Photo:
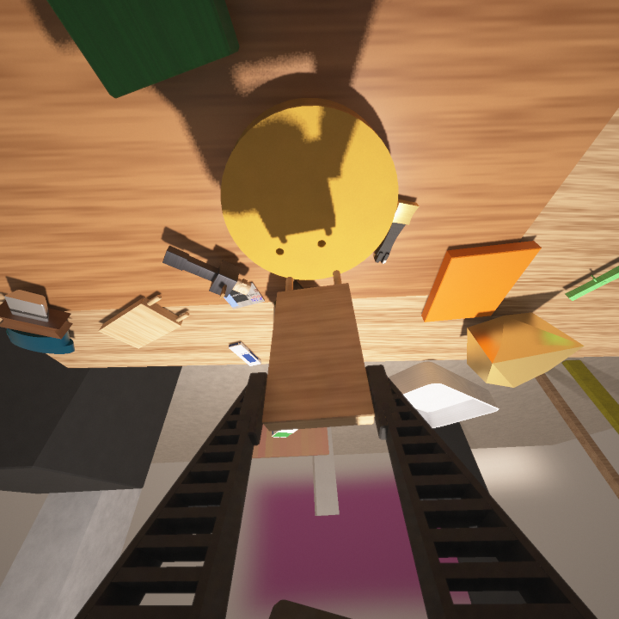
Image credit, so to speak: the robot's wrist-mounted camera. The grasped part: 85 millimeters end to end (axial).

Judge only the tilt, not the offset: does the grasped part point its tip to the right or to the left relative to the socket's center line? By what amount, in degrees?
right, 2°
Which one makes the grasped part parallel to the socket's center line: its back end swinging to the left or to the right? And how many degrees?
right, 2°
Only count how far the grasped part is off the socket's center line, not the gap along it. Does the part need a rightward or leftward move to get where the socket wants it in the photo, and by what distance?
Leftward, 6.7 mm
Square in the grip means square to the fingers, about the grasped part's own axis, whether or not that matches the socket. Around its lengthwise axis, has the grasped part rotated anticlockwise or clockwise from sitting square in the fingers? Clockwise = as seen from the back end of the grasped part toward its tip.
anticlockwise
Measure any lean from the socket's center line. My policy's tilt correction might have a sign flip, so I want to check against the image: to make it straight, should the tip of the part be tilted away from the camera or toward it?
The tip should be tilted toward the camera.
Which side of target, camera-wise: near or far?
Far.
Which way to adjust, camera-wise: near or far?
Near.
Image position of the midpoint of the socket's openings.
[300, 247]
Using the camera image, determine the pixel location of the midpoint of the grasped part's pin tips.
[312, 275]
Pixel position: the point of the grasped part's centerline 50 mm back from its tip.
[315, 344]
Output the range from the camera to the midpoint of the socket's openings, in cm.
16.4 cm
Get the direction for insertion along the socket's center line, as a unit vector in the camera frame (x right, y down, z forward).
[-0.05, -0.76, 0.65]
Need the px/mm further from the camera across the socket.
1.3
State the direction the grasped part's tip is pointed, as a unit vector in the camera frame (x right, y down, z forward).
[-0.01, -0.72, 0.70]
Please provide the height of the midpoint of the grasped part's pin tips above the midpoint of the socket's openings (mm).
24.9 mm
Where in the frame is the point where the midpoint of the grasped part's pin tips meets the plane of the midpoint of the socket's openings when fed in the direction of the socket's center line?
[310, 250]
